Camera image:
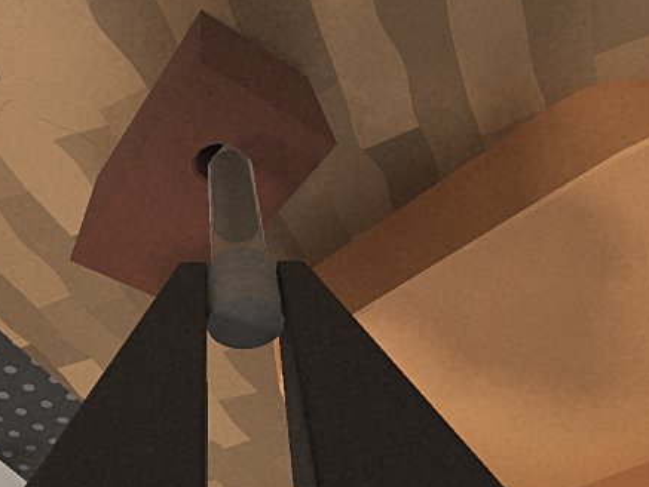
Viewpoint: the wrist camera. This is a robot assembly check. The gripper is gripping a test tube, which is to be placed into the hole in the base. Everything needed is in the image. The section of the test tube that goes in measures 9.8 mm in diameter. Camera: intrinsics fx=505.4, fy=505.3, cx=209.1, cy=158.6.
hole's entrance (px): (217,164)
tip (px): (228,147)
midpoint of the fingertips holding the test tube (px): (241,274)
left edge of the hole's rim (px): (195,166)
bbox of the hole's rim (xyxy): [195, 146, 239, 182]
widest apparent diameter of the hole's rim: 44 px
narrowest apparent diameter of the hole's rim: 37 px
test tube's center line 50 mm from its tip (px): (245,320)
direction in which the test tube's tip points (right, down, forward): [-0.02, -0.54, 0.84]
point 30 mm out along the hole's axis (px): (220,243)
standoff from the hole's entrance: 6.4 mm
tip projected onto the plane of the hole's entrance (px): (227,134)
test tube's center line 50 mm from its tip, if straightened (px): (240,316)
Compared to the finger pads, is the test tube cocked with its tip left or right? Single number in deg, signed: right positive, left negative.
-1
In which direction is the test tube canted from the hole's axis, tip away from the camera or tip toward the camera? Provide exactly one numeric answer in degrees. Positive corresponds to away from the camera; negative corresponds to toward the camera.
-1
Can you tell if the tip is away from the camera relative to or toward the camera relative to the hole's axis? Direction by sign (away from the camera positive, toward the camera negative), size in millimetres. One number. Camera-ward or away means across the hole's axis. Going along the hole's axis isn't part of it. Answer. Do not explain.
-8.7
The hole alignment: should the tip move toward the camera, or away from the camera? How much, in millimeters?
away, 8.7 mm
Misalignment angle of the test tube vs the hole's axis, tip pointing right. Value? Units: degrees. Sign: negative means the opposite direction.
-1
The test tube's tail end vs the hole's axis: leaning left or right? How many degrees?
right, 1 degree
